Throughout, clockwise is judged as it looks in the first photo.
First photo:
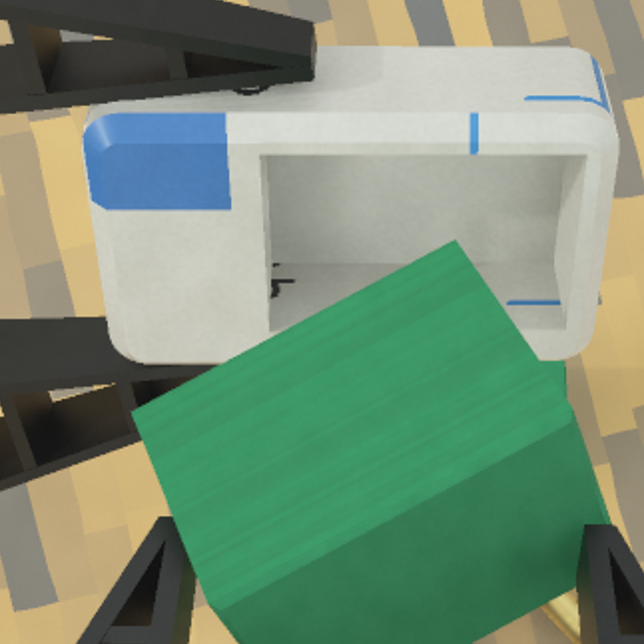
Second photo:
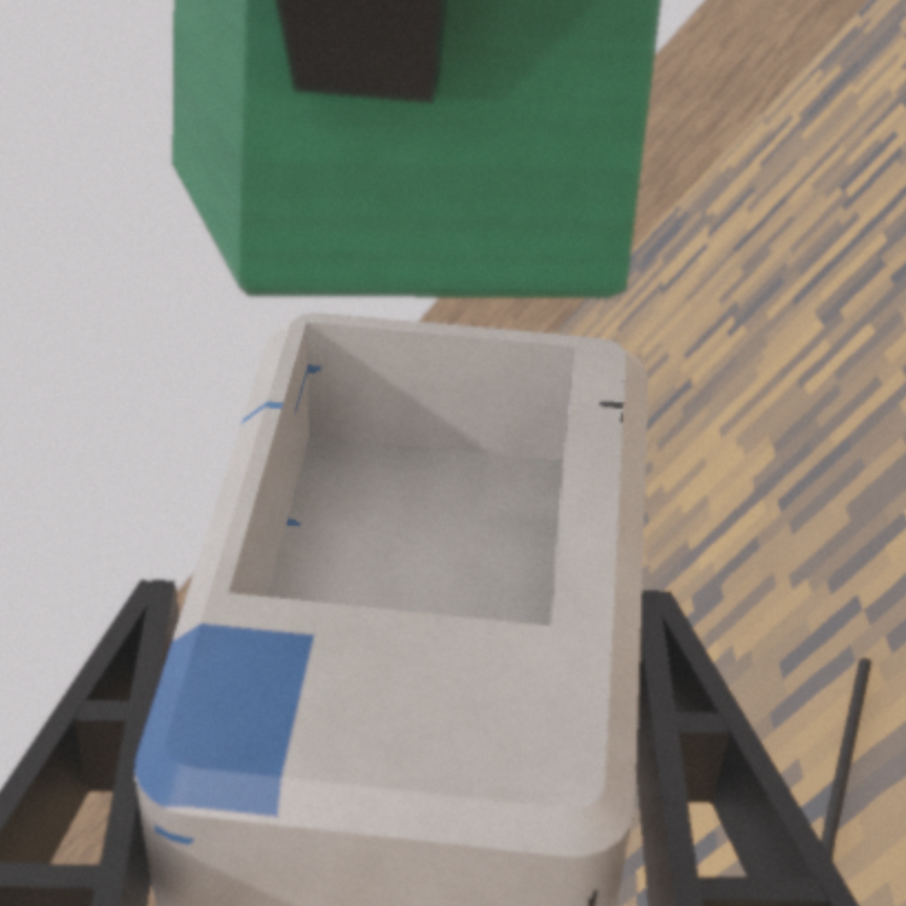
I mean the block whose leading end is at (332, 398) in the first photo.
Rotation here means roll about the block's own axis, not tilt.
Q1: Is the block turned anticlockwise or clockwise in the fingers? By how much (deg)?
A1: 20° anticlockwise
